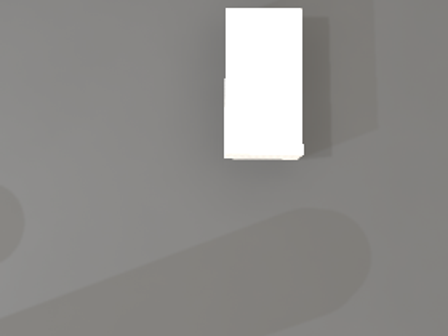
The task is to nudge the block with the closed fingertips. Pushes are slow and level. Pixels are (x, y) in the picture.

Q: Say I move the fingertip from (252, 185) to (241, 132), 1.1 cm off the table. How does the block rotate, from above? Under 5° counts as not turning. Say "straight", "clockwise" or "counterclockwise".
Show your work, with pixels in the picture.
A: In the picture, it goes mostly up.
The center of mass is at (262, 84).
The push's line passes left of the center of mass.
Pushing up, left of the center of mass, turns it clockwise.
Answer: clockwise
